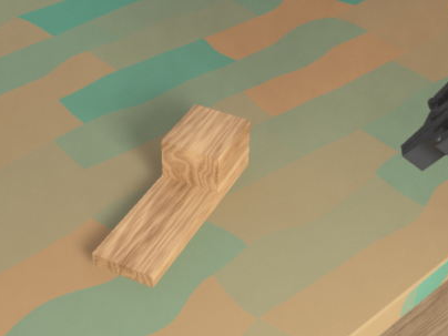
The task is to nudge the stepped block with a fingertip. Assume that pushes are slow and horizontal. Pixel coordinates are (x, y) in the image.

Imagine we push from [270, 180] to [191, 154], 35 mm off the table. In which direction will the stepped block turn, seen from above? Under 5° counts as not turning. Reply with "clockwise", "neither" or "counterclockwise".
counterclockwise
